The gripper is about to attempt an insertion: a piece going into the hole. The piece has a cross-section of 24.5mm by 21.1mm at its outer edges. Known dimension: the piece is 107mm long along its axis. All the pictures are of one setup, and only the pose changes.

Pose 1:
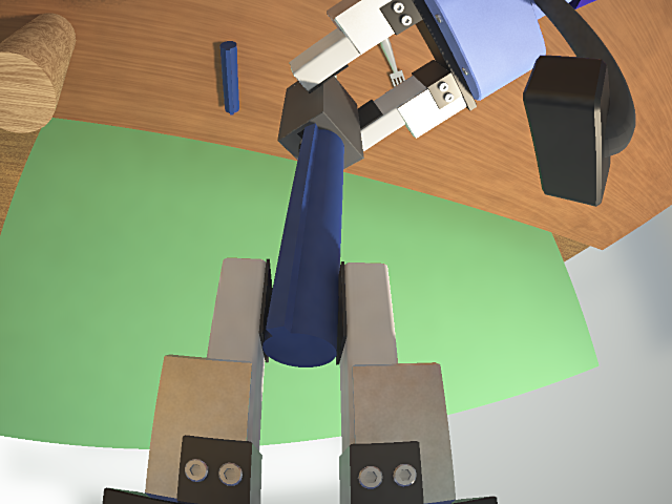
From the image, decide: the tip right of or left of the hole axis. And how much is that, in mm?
Right, 0.4 mm

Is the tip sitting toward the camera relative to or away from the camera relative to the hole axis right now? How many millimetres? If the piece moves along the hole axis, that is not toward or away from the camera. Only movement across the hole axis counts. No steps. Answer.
Toward, 2.2 mm

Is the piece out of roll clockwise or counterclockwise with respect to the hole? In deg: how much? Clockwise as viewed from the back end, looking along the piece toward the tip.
Clockwise, 13°
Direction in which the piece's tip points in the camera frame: [0.04, -0.73, 0.68]

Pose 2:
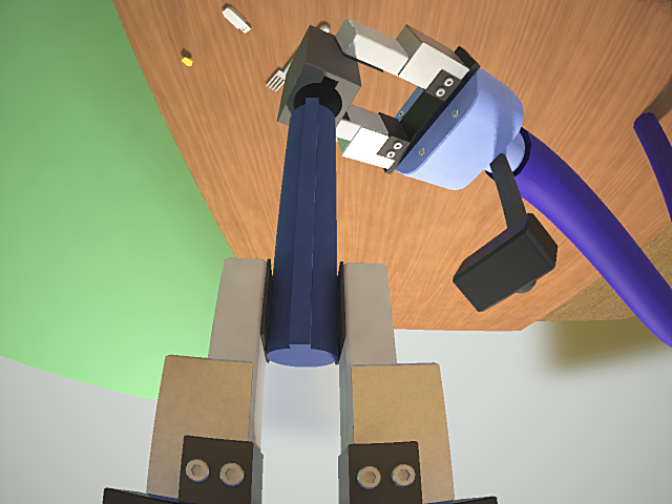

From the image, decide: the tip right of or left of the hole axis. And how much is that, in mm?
Left, 2.1 mm

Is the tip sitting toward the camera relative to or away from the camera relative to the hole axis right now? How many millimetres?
Away, 5.9 mm

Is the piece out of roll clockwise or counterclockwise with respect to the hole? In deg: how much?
Counterclockwise, 24°
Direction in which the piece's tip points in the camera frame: [0.00, -0.85, 0.53]

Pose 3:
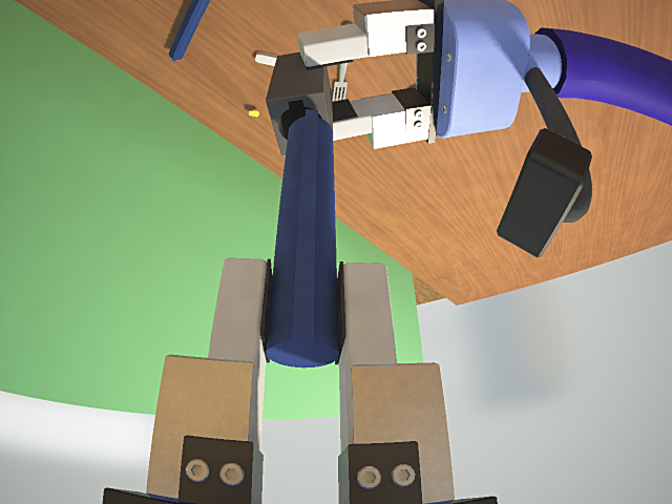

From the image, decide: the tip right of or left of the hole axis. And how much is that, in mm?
Right, 4.9 mm

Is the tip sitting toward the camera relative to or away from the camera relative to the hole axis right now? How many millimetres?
Toward, 1.4 mm

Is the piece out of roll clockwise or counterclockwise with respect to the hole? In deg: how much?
Clockwise, 12°
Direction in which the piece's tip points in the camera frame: [-0.01, -0.79, 0.61]

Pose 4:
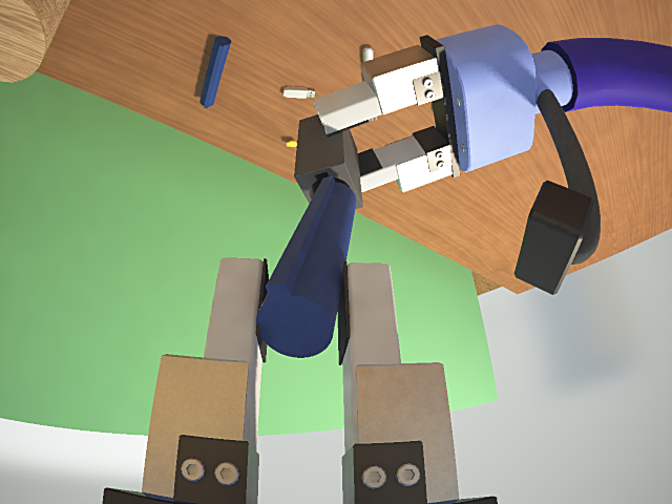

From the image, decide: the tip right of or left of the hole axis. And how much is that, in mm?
Right, 3.1 mm

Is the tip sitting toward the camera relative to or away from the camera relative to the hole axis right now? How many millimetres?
Toward, 2.3 mm

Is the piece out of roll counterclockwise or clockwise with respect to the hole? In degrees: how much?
Clockwise, 1°
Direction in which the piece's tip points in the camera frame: [0.12, -0.43, 0.90]

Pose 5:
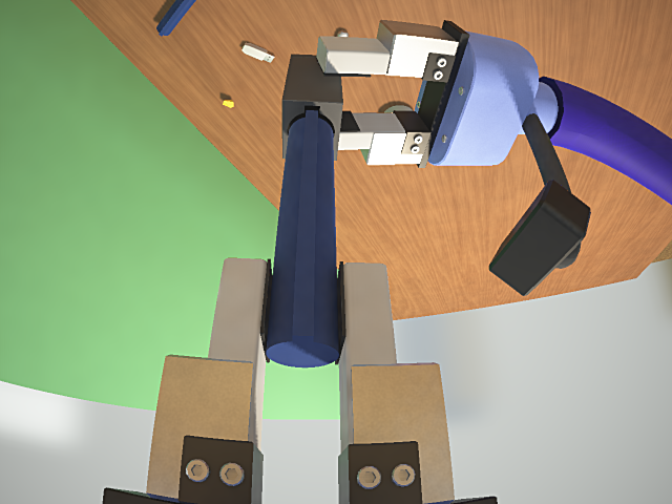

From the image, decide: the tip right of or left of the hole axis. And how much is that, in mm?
0.0 mm

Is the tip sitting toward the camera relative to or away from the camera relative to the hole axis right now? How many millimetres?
0.0 mm

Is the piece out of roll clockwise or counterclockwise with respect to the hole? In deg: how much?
0°
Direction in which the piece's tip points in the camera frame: [-0.01, -0.79, 0.61]

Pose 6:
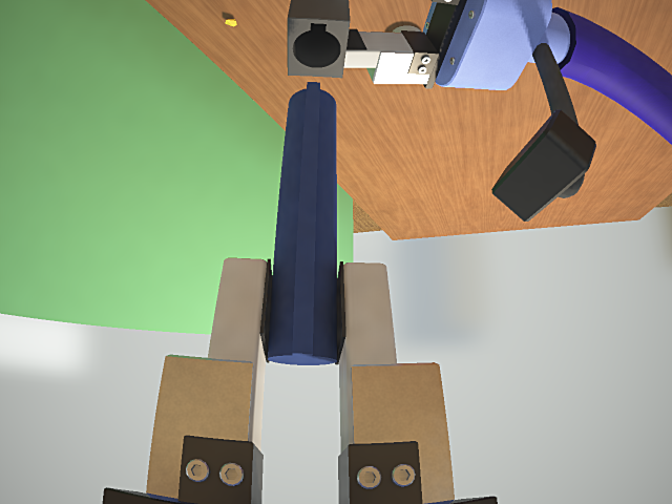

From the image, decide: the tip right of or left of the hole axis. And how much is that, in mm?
Left, 0.5 mm

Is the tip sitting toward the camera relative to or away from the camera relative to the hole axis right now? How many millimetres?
Away, 11.0 mm

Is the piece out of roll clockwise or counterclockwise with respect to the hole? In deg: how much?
0°
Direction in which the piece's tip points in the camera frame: [0.00, -0.90, 0.43]

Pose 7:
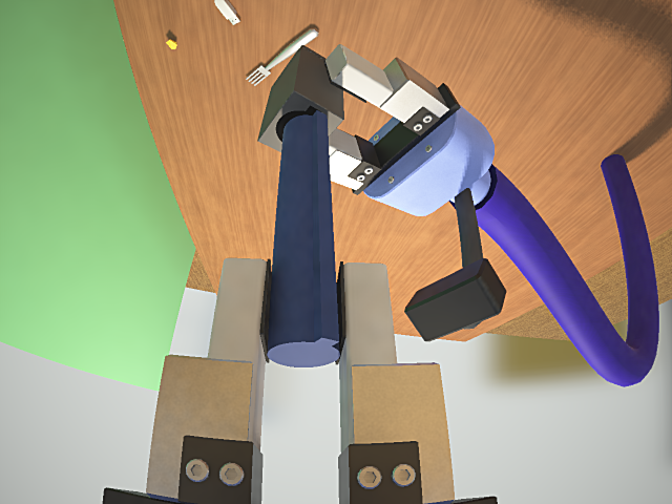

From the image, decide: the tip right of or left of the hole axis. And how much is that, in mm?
Right, 3.2 mm

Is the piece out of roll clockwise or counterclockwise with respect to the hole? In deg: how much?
Counterclockwise, 1°
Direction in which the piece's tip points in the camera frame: [-0.04, -0.80, 0.60]

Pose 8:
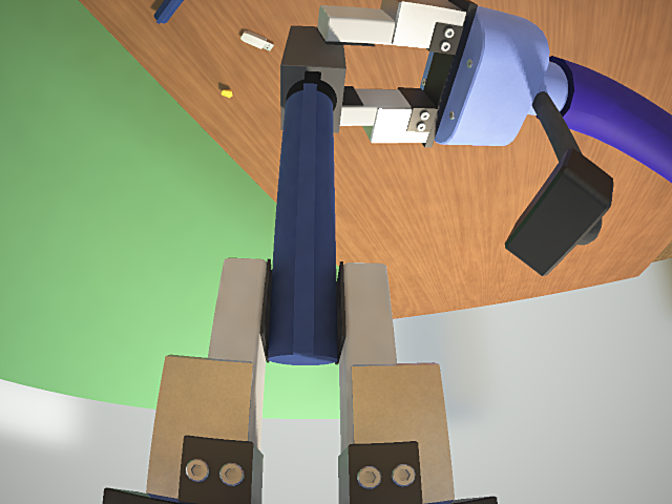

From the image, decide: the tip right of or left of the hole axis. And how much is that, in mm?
Left, 0.9 mm

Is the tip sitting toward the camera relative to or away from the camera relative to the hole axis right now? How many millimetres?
Away, 1.8 mm

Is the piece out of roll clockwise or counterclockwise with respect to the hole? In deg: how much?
0°
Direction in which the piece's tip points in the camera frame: [-0.01, -0.90, 0.44]
